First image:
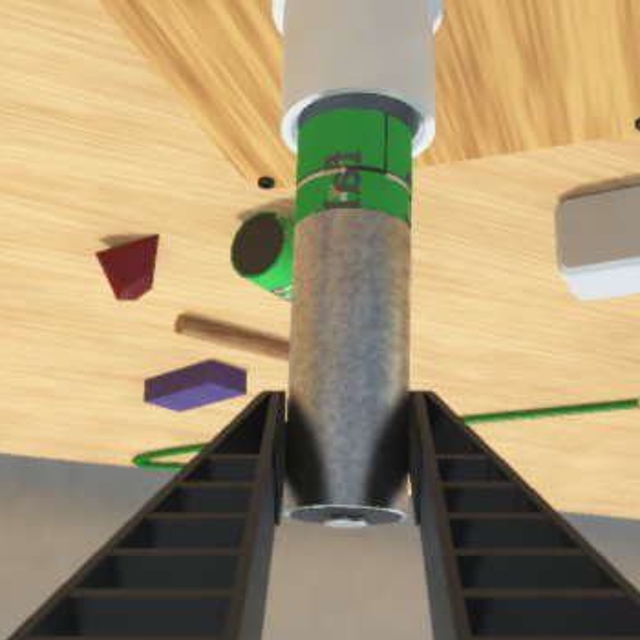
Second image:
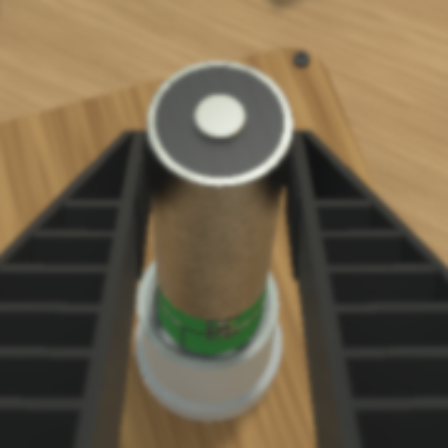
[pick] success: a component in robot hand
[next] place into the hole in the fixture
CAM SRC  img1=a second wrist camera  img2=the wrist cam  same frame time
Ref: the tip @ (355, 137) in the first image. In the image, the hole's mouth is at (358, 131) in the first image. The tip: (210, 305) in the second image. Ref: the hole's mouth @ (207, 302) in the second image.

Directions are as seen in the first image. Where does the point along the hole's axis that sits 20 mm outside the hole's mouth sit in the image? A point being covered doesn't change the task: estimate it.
(358, 231)

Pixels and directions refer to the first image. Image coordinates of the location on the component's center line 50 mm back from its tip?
(348, 402)

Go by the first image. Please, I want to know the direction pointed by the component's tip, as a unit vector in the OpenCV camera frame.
[0.03, -0.98, 0.22]

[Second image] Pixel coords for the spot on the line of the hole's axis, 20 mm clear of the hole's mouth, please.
(206, 264)

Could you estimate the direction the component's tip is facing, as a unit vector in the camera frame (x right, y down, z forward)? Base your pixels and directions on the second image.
[-0.03, 0.47, 0.88]

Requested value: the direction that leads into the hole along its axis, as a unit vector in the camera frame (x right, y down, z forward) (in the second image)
[0.00, 0.44, 0.90]

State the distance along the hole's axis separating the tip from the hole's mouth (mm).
2 mm

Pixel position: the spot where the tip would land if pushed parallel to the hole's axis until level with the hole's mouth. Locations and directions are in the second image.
(210, 308)

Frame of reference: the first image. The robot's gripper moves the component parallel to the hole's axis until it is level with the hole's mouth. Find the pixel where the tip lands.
(355, 127)

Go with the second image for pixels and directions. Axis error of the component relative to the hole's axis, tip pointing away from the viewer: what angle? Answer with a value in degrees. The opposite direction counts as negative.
-2

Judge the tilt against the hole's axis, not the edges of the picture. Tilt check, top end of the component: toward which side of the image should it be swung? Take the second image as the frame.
Left

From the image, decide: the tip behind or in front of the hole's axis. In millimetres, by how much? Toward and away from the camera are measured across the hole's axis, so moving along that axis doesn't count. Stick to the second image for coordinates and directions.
In front, 1 mm

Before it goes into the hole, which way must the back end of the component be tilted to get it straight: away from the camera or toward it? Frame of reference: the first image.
The back end must be tilted 2° toward the camera.

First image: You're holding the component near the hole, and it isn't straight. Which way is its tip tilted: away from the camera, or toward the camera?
toward

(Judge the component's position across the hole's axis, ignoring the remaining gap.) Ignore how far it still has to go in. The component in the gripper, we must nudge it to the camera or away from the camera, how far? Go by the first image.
Away from the camera, 1 mm.
